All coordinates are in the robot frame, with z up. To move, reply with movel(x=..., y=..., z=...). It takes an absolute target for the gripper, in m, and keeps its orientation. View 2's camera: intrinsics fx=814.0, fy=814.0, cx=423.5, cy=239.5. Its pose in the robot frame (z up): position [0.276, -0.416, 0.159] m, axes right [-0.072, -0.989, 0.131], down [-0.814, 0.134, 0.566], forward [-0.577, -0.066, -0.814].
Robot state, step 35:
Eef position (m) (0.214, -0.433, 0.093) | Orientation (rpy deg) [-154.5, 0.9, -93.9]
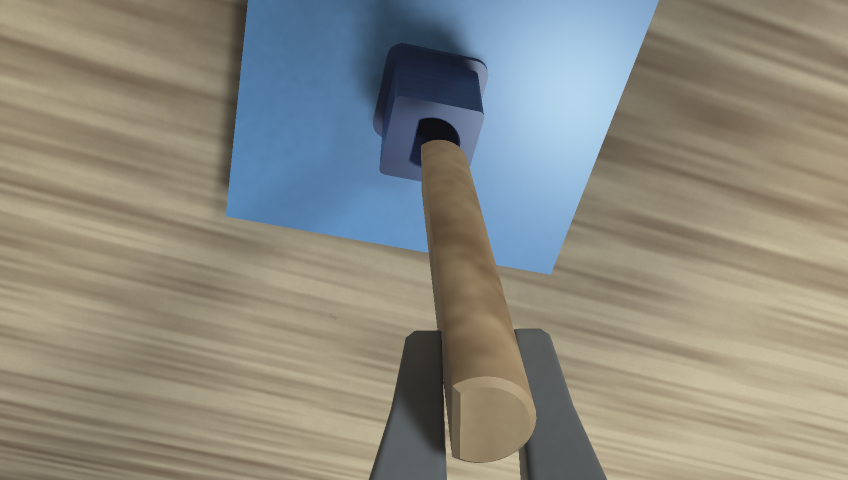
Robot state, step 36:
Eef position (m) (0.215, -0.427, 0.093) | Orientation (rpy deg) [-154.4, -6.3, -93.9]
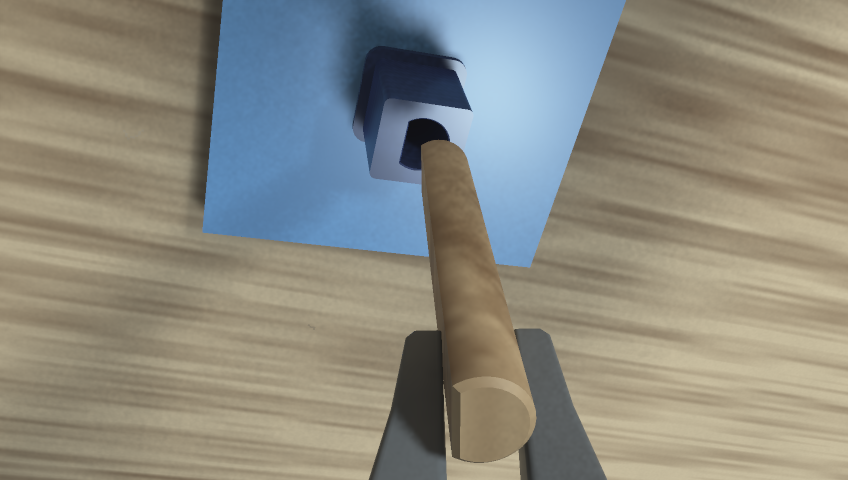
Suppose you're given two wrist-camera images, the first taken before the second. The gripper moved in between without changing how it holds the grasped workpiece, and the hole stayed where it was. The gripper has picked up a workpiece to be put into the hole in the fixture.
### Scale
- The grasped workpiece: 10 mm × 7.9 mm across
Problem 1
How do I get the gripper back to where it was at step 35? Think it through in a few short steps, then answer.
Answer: Now at (0.215, -0.427, 0.093)
Move by (-0.001, -0.006, 0.000)
x: 0.215 - 0.001 = 0.214
y: -0.427 - 0.006 = -0.433
z: 0.093 + 0.000 = 0.093
Final answer: movel(x=0.214, y=-0.433, z=0.093)
